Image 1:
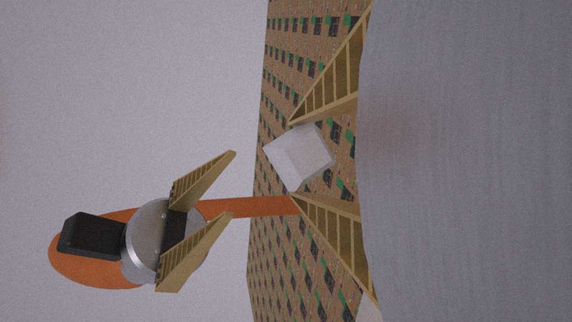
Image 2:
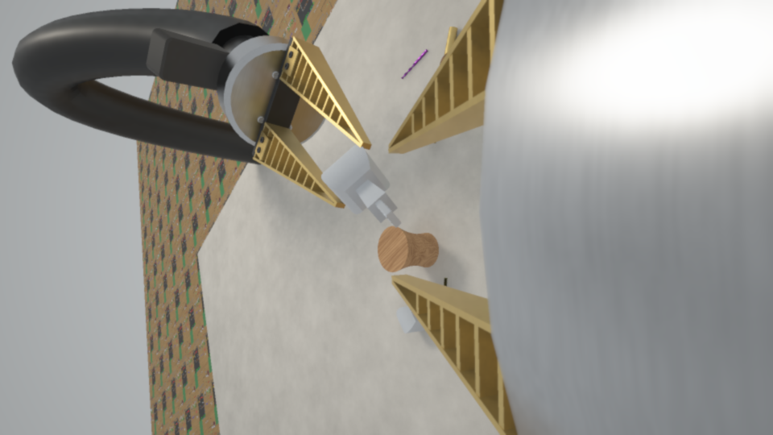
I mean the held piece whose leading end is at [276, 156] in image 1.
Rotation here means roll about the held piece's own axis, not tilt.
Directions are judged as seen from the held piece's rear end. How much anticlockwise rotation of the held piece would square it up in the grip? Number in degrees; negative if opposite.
-31
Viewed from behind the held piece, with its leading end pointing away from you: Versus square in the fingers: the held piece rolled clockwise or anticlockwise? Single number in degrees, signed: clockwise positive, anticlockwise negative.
-31
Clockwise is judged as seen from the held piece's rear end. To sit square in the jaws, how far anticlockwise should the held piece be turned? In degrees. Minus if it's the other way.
-31
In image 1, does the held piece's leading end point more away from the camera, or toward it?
Away
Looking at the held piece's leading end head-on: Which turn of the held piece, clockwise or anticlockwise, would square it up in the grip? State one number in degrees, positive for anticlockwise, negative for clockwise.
31
